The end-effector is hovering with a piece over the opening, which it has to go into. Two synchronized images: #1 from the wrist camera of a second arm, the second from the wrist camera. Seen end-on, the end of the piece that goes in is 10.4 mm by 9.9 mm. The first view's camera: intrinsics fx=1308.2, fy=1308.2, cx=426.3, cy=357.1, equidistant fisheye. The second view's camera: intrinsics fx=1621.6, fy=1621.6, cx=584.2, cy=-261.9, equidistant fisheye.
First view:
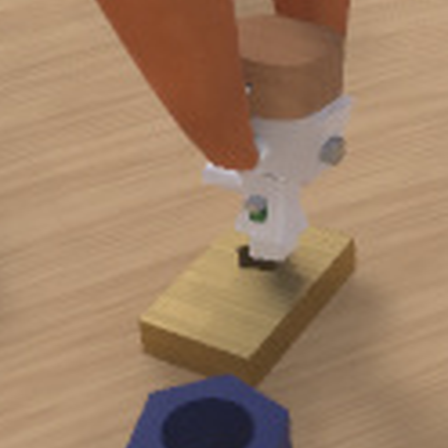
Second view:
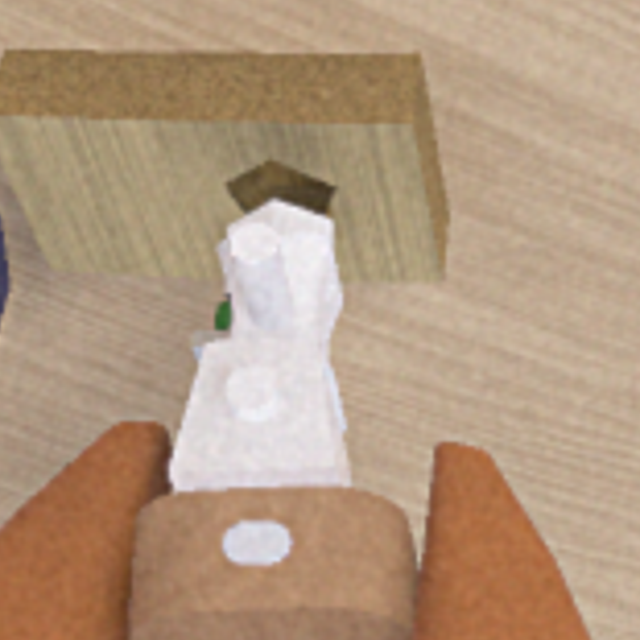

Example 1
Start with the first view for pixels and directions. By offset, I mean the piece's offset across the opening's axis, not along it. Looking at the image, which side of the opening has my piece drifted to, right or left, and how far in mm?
Right, 1.9 mm

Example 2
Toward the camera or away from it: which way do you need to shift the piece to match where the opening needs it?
Away

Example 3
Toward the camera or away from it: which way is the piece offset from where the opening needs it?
Toward

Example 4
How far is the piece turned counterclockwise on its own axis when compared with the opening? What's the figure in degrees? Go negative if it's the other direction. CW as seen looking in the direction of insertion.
-2

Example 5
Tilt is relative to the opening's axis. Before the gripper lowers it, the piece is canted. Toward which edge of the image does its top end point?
Right

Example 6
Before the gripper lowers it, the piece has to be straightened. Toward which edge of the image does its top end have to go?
Left

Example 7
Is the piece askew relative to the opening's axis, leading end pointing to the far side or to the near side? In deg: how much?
Near side, 6°

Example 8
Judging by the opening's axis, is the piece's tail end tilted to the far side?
Yes
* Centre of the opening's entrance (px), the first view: [261, 255]
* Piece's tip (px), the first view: [270, 249]
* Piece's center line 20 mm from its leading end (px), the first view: [272, 161]
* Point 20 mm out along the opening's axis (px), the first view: [256, 174]
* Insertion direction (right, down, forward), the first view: [-0.02, 0.74, 0.67]
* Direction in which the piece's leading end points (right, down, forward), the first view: [-0.08, 0.81, 0.58]
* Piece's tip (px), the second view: [282, 232]
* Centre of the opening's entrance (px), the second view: [282, 198]
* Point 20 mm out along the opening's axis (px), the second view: [250, 369]
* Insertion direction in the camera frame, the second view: [0.02, -0.58, 0.81]
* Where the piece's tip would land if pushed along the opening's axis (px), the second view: [285, 212]
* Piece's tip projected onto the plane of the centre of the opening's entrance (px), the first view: [271, 258]

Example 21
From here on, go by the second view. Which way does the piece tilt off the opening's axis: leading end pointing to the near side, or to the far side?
Far side

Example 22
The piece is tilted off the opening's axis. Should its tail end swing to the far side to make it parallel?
Yes

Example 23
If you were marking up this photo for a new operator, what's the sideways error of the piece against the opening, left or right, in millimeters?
Right, 0.6 mm
